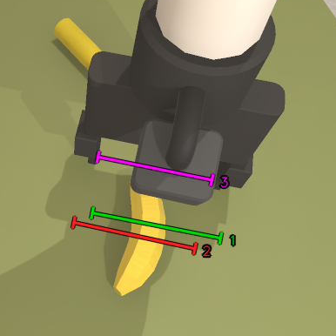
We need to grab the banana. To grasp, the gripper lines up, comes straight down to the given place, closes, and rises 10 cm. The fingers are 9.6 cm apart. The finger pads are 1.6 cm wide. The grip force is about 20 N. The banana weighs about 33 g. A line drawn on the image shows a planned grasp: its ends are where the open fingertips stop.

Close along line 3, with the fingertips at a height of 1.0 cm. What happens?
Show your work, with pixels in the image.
Open fingertips: (98, 156) and (211, 180)
Way in: clear.
Between the pads: nothing. They close 0.4 cm to the side of it.
Answer: The fingers miss it, and close on air.
